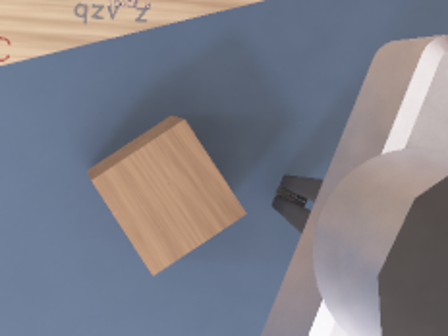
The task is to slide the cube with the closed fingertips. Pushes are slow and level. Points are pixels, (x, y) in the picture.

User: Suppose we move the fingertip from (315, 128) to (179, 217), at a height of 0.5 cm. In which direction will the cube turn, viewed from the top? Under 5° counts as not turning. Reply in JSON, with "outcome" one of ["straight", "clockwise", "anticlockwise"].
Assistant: {"outcome": "clockwise"}
